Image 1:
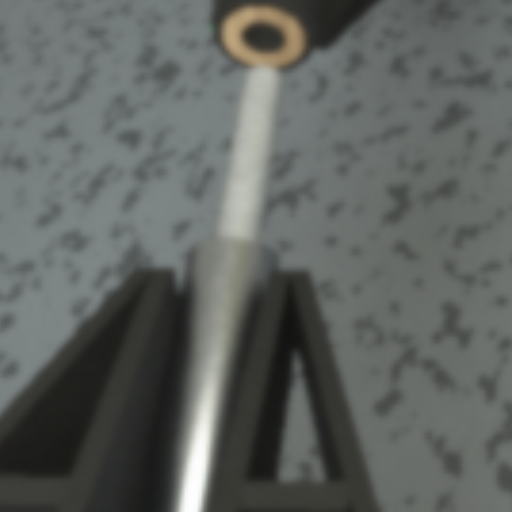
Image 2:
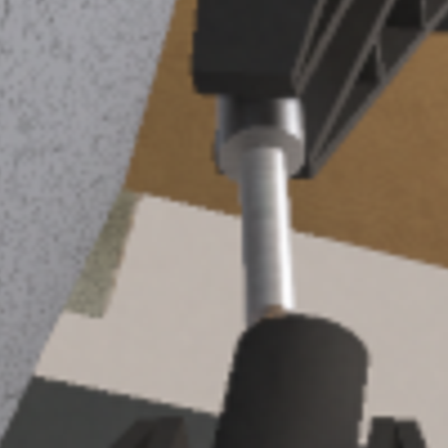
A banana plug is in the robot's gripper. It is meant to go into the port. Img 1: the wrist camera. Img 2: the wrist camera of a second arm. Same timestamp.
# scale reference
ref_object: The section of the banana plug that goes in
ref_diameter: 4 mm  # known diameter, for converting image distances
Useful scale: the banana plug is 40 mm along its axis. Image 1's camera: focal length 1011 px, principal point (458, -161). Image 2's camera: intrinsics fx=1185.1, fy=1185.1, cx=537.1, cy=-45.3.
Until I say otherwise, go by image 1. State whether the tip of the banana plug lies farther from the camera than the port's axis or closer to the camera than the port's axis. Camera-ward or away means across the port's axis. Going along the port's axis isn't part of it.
farther
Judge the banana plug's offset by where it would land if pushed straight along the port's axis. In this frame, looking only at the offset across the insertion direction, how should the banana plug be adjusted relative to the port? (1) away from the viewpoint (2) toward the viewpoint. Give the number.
2
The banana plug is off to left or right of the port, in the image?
Right
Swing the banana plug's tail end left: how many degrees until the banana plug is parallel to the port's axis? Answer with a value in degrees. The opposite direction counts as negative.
4
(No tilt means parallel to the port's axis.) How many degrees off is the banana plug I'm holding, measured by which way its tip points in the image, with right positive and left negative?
-4°
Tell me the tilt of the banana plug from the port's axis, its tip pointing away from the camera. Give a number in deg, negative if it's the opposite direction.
-12
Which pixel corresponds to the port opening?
(263, 37)
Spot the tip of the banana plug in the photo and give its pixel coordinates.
(265, 72)
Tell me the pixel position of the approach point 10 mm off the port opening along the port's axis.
(242, 115)
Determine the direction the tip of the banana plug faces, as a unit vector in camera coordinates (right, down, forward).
[0.01, -0.71, 0.71]
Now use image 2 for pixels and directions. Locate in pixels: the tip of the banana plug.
(271, 326)
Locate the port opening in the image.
(303, 350)
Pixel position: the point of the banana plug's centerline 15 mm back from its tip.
(263, 182)
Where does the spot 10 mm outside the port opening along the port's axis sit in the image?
(321, 246)
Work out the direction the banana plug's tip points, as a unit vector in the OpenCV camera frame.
[0.22, 0.61, -0.76]
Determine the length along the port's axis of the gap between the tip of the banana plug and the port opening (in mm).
2
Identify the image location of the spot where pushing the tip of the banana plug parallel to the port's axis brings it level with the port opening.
(267, 348)
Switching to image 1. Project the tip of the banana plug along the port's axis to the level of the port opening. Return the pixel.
(269, 58)
